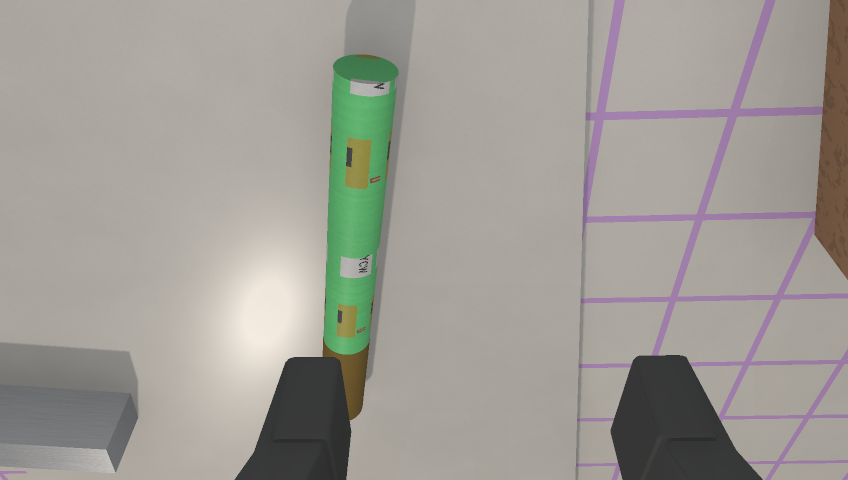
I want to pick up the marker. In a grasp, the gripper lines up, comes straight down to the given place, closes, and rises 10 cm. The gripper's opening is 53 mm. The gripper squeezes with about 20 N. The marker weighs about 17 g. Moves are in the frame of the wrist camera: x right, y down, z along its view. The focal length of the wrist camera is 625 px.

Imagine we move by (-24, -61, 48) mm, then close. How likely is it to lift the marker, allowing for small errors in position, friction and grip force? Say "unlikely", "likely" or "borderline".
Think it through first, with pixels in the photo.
Open fingertips: (279, 128) and (475, 126)
Their height above the table: 3 mm
Way in: clear.
The fingers overlap it by 13 mm from their tips.
Width at the pads: 19 mm
Once gripped, the pads press on it head-on.
Weight: about 17 g
Center of mass: (351, 275), 51 mm horizontally from the middle of where it's gripped
The pads can hold that.
Answer: likely

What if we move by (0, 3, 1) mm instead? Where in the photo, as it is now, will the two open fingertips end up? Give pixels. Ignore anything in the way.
(347, 409) and (617, 408)

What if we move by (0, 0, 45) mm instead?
(367, 354) and (566, 353)

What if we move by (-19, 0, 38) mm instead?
(292, 359) and (500, 358)
